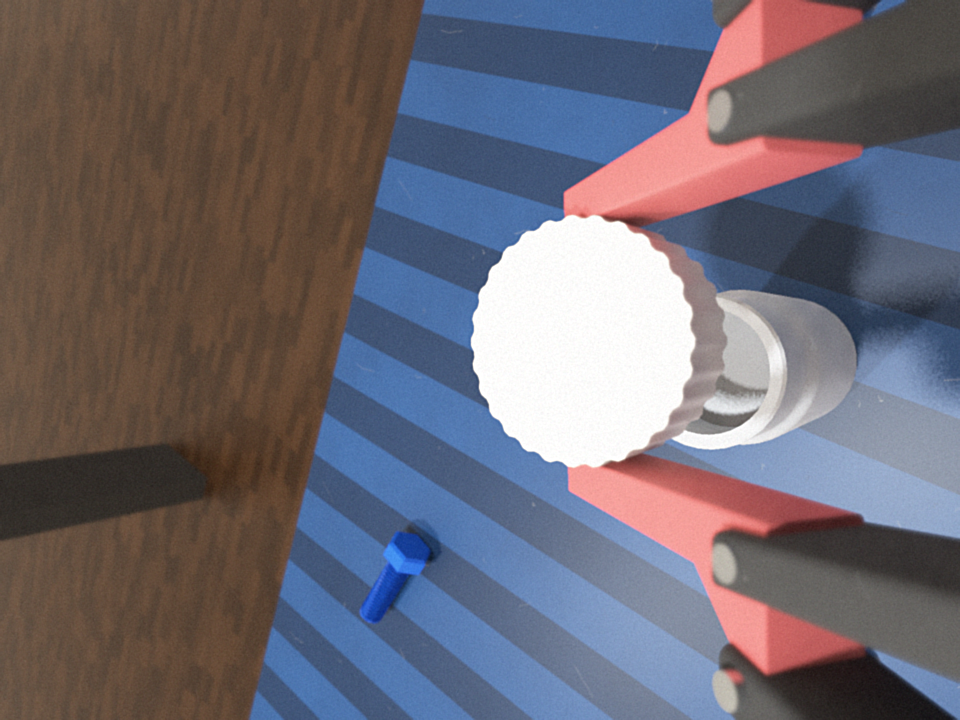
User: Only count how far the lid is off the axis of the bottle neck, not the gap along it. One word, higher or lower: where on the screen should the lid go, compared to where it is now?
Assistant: lower
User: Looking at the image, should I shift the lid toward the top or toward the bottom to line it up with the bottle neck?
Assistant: Shift it toward the bottom of the image.
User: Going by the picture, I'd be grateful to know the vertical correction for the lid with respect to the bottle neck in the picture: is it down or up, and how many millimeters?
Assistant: Down, 7.8 mm
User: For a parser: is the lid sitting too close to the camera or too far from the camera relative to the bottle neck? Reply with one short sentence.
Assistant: It is too far from the camera.
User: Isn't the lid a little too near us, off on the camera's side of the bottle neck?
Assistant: No
